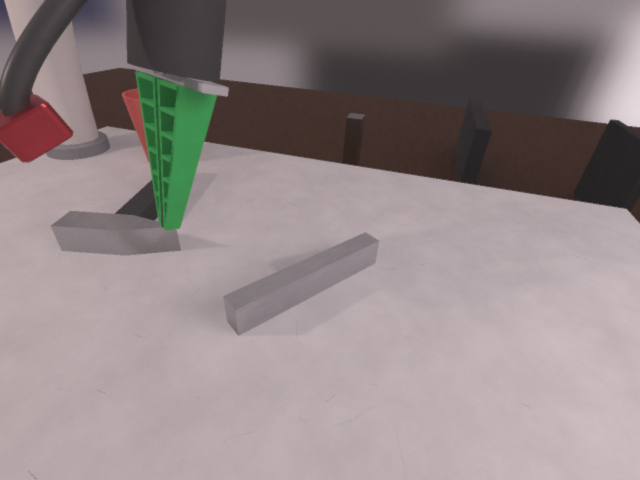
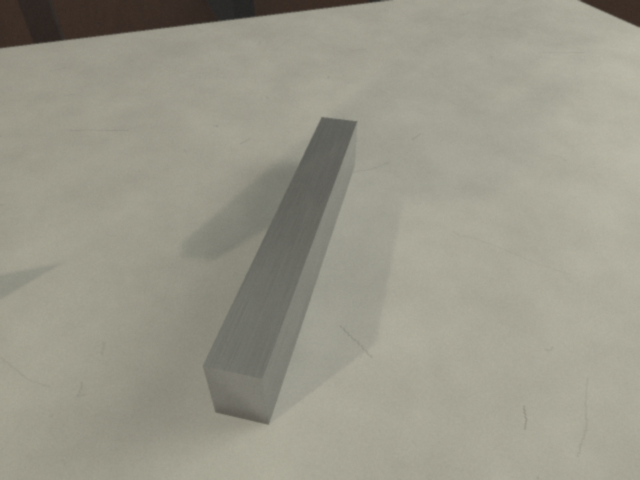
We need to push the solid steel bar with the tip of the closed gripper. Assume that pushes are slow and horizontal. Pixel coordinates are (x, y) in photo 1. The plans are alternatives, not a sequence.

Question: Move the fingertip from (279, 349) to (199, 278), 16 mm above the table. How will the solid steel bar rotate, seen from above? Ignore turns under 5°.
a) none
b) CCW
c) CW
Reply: c

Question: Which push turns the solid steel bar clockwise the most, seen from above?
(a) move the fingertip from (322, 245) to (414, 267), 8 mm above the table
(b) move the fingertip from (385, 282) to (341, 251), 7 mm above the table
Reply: (a)

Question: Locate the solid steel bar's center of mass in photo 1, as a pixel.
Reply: (310, 277)

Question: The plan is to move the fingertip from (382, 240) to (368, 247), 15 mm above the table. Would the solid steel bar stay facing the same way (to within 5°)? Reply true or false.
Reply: true

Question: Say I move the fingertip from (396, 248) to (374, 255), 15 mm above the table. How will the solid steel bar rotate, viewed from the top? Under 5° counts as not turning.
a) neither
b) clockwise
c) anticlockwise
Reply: a

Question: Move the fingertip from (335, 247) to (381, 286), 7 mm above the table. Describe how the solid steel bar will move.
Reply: It slides, and turns clockwise by about 35° (seen from above).

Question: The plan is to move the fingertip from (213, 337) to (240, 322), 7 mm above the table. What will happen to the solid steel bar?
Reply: It slides along with almost no turn.
